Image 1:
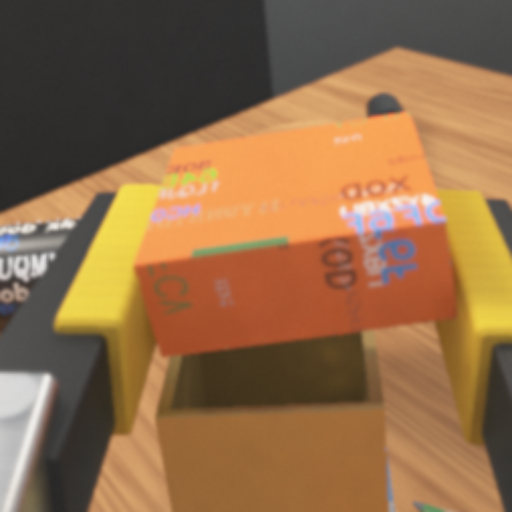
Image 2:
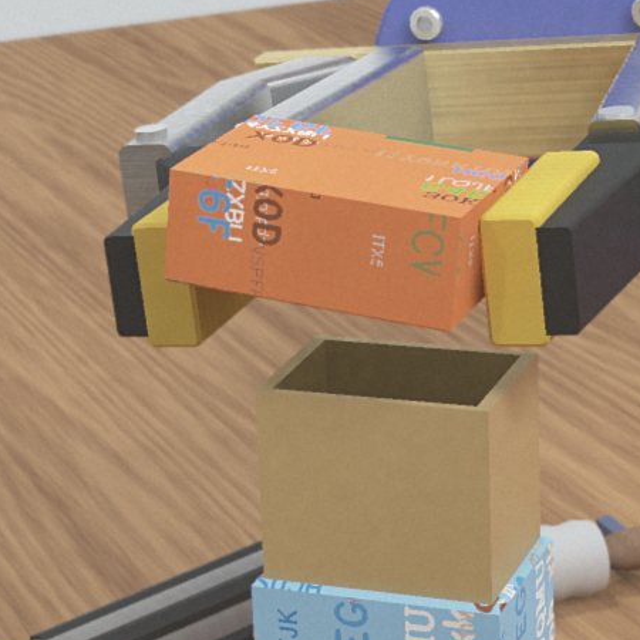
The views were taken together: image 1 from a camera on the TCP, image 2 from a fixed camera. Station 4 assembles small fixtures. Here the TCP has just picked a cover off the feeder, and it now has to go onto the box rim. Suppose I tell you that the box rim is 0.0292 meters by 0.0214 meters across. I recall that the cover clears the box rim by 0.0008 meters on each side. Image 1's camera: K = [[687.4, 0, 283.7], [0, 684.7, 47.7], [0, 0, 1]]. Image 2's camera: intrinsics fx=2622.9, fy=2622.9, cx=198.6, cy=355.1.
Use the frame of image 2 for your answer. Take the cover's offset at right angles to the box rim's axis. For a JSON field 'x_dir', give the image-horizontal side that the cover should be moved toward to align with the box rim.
right
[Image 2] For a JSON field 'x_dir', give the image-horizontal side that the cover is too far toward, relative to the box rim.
left
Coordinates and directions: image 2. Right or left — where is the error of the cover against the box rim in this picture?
Left
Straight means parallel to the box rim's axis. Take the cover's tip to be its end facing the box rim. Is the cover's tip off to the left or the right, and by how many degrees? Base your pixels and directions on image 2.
The left, 6°
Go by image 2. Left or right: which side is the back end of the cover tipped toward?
Right
